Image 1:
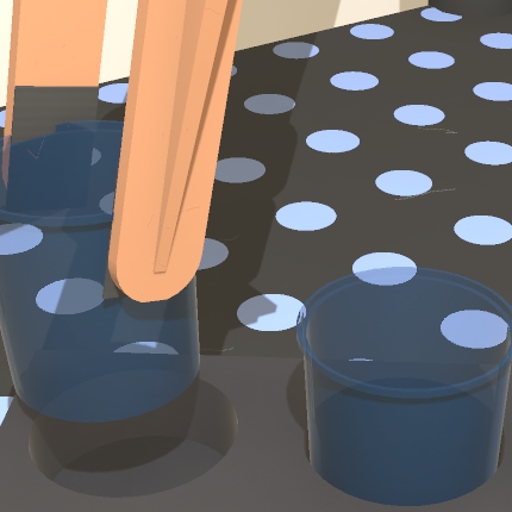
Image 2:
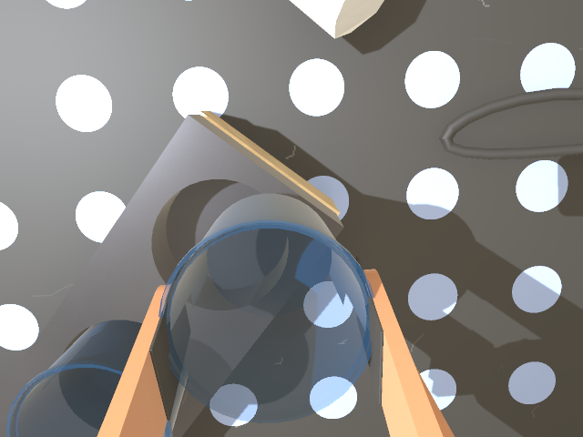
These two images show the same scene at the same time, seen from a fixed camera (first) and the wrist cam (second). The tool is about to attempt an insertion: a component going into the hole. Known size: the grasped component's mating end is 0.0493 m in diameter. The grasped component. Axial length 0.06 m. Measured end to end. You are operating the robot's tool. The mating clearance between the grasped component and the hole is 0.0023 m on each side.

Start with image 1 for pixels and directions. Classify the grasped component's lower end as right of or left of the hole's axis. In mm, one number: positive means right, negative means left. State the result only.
-4.8
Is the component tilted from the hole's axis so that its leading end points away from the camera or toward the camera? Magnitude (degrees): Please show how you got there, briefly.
Leading end at [108, 367]
50 mm back along its center line: [84, 202]
If it were straight, that would be at [86, 203]
The difference has a component of 1.7 px away from the camera
At about 1.86 px/mm, that's 1.7 / 1.86 = 0.9 mm
Its back end leans asin(0.9 / 50) = 1° that way, so its leading end points toward the camera
=> toward, 1 degree
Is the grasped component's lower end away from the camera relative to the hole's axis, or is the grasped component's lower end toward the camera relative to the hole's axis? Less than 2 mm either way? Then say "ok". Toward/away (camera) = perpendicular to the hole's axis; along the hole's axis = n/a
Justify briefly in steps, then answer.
Image 1: leading end at [108, 367], hole at [134, 429]
Image 2: leading end at [269, 257], hole at [220, 246]
Let g be the gap along the axis, d the offset away from image 1's camera, and s the offset to the right in image 1
s ≈ -4.8 mm
In image 1 it looks 17.5 mm out along the axis: 0.79 g + 0.61 d + 0.01 s = 17.5
In image 2 it looks 18.6 mm across the axis (right is positive): 1.0 d + 0.09 s = 18.6
Solving: g = 7.5 mm, d = 19.0 mm
=> away
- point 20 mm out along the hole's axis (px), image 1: [127, 367]
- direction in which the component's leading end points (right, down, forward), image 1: [-0.03, 0.84, 0.55]
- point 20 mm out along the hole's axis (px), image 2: [213, 262]
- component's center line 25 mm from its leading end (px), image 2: [269, 279]
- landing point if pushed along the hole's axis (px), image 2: [270, 251]
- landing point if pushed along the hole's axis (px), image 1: [111, 389]
